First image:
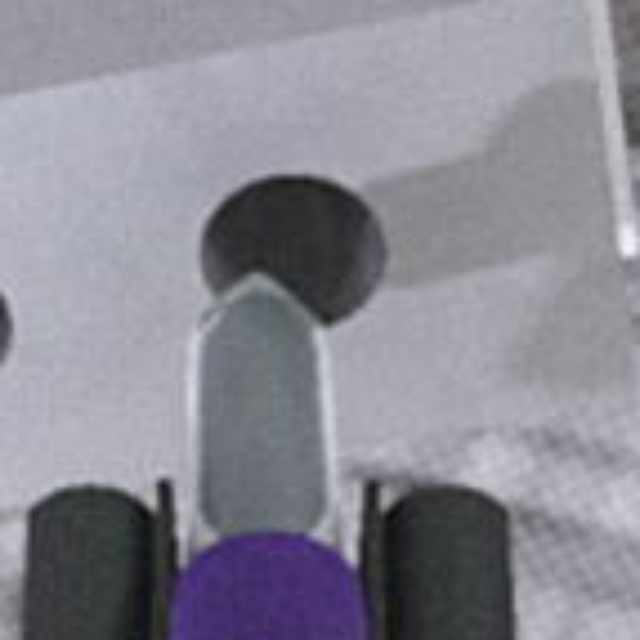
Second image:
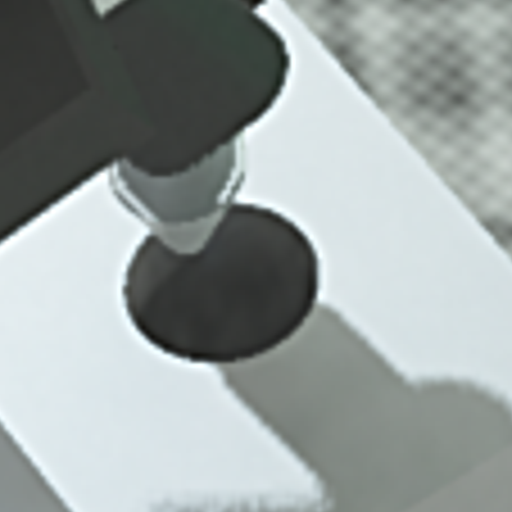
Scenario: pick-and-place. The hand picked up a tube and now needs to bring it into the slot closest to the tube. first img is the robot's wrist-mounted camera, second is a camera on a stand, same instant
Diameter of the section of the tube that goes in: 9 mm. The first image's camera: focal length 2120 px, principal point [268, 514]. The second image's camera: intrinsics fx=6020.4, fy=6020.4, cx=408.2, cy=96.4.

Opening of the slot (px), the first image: [292, 256]
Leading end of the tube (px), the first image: [255, 287]
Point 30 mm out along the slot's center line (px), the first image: [297, 536]
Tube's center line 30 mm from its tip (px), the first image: [265, 559]
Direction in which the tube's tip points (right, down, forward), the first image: [-0.02, -0.60, 0.80]
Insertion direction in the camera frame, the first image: [0.00, -0.63, 0.77]
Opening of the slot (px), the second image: [221, 282]
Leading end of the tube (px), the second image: [187, 240]
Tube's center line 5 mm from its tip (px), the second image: [181, 195]
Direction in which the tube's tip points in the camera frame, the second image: [0.05, 0.60, 0.80]
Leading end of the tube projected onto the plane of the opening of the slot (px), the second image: [191, 259]
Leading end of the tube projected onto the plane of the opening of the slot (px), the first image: [256, 270]
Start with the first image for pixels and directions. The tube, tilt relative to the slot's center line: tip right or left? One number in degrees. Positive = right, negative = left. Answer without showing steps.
-1
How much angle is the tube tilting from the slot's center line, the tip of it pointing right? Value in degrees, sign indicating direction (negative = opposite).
-1
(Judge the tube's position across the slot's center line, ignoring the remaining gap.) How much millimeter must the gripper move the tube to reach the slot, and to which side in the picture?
2.5 mm to the right
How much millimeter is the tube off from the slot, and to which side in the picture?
2.5 mm to the left
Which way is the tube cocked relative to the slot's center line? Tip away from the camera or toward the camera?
Away
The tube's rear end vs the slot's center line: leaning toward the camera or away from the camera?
Toward
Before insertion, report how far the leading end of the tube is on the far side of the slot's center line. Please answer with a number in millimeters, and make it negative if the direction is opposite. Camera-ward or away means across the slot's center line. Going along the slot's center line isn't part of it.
+1.2
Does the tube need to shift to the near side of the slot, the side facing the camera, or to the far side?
near
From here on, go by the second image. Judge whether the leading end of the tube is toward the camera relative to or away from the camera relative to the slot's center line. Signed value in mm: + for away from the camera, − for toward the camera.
+2.2
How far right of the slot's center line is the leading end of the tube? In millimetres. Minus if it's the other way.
-1.6
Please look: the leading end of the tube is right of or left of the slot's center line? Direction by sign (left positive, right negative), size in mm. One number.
+1.6
